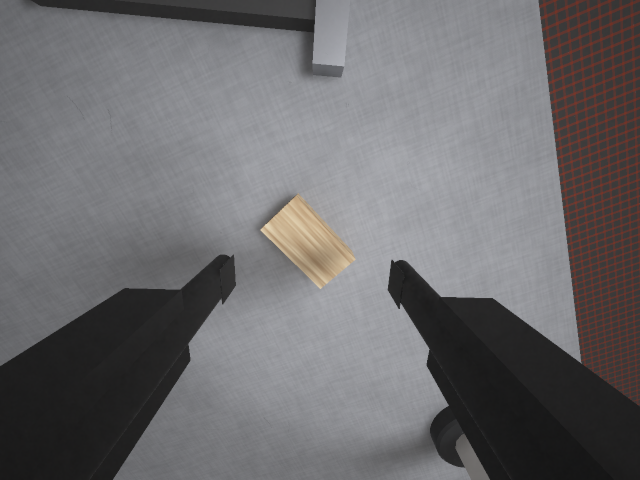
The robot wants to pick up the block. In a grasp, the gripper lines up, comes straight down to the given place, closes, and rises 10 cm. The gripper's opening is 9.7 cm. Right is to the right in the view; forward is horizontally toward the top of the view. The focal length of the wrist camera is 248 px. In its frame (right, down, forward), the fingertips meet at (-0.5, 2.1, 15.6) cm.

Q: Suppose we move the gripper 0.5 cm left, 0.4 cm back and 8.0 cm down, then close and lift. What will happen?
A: It's held firmly, and lifts cleanly.

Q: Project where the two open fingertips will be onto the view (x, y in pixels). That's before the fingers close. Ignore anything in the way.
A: (257, 240) and (360, 244)

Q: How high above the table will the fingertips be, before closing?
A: 1.5 cm
